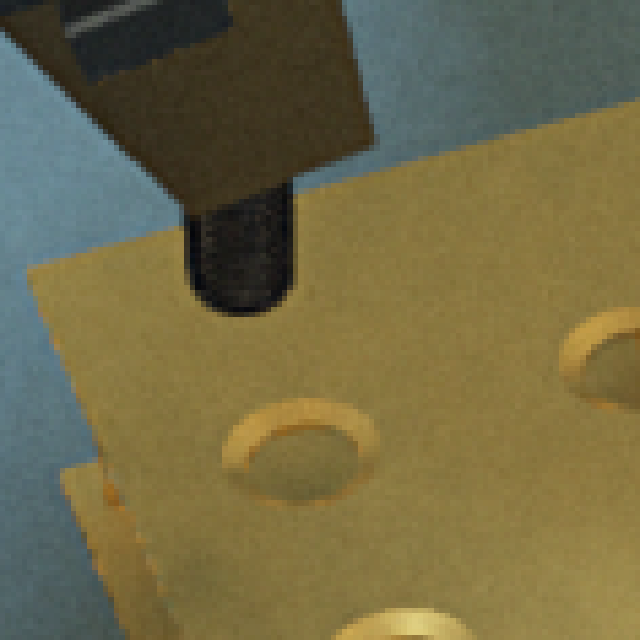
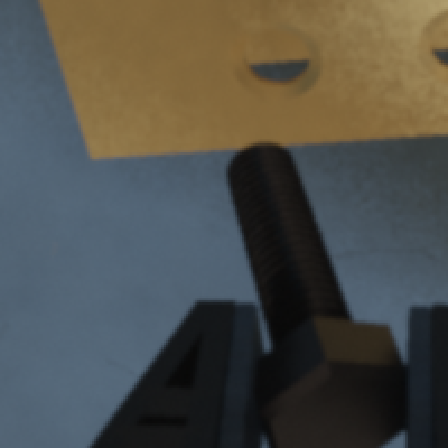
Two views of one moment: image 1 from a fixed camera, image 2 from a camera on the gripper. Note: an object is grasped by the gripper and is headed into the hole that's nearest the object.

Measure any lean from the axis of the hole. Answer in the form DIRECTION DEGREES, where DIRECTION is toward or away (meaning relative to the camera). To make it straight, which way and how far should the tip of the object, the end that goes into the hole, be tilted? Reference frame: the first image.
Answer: toward 17

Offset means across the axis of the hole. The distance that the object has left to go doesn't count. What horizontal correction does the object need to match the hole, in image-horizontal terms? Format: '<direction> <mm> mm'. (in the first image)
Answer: right 3.2 mm
